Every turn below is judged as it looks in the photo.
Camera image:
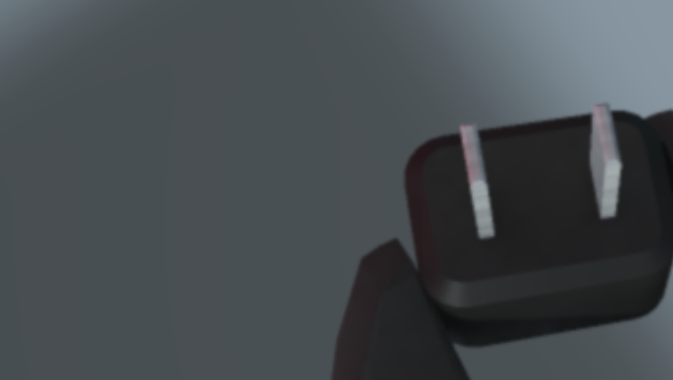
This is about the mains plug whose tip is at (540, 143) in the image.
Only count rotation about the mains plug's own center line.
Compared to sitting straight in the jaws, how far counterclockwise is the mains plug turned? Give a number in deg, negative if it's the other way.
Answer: -18.0

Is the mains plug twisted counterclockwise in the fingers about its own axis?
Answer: No
